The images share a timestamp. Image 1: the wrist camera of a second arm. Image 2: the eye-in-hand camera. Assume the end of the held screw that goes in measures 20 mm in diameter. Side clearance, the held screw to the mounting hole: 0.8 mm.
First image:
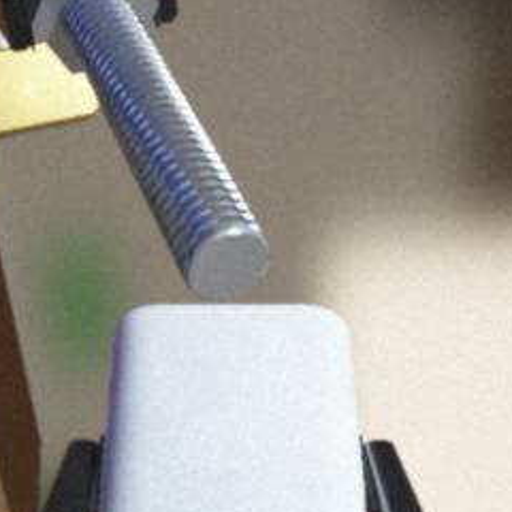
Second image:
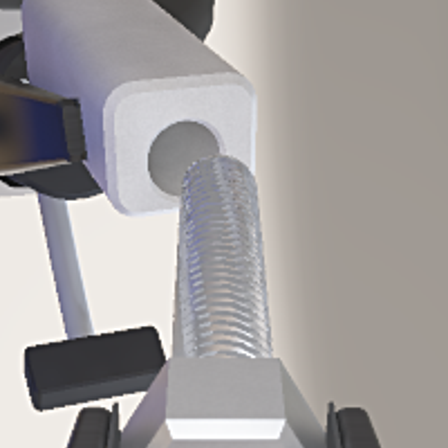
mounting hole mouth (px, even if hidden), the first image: (230, 355)
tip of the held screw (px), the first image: (228, 267)
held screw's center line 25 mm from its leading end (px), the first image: (190, 195)
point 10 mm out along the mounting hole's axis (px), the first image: (230, 318)
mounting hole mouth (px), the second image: (185, 161)
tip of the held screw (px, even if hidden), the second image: (219, 190)
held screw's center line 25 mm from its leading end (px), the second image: (219, 232)
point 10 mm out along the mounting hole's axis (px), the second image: (197, 174)
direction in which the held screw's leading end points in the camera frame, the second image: [-0.04, -0.62, 0.78]
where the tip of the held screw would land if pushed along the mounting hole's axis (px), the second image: (185, 152)
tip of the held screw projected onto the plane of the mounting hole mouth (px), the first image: (229, 364)

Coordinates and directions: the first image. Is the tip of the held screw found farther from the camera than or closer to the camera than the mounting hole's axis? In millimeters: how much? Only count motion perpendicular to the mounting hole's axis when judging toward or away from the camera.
2.5 mm farther

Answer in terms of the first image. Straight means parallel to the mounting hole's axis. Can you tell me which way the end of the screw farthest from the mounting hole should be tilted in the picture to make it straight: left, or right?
Right

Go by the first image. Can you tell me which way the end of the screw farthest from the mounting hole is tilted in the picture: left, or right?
Left
